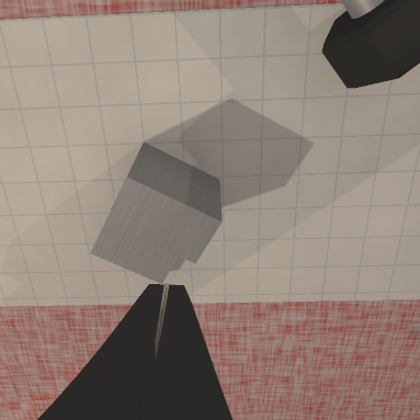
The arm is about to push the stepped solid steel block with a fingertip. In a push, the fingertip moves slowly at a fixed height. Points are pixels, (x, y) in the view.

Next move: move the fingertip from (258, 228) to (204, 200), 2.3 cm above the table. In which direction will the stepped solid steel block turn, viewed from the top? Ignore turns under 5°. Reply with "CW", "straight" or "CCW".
CCW
